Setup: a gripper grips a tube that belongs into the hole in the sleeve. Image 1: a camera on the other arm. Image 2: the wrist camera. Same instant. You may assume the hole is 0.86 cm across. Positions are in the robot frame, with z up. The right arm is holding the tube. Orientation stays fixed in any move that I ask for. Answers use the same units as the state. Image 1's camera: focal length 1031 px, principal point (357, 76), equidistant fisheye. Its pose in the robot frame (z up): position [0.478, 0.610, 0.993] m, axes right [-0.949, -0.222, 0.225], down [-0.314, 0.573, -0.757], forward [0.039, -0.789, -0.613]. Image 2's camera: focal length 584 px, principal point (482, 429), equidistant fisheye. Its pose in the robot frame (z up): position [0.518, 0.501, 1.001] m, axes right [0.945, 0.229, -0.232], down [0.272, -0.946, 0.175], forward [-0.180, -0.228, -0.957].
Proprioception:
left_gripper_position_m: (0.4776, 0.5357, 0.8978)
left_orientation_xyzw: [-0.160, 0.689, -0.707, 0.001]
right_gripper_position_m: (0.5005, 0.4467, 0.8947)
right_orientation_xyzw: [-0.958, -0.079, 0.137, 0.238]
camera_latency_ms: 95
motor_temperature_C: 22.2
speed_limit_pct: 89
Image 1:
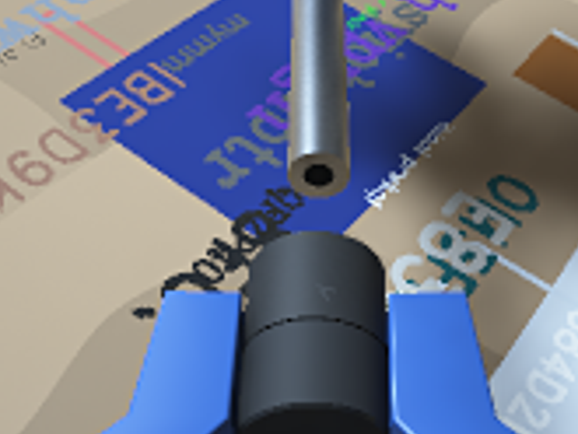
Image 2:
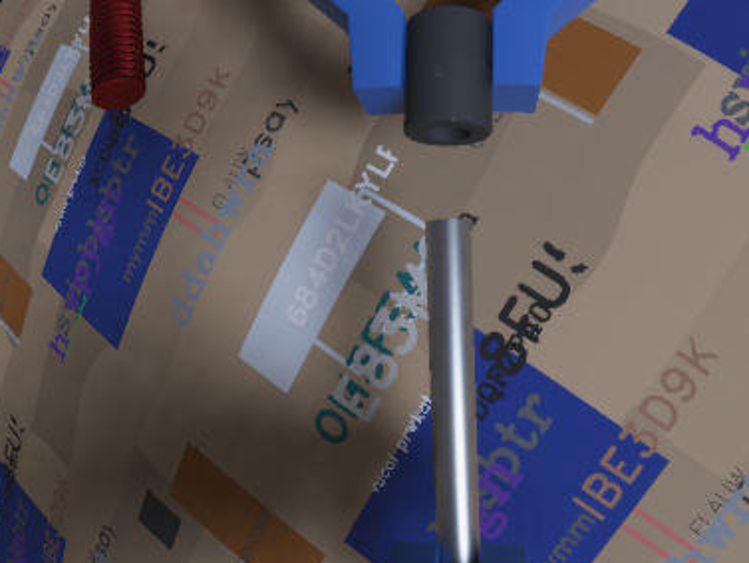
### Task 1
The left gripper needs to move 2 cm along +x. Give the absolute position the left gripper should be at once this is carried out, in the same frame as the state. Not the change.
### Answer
(0.4976, 0.5357, 0.8978)
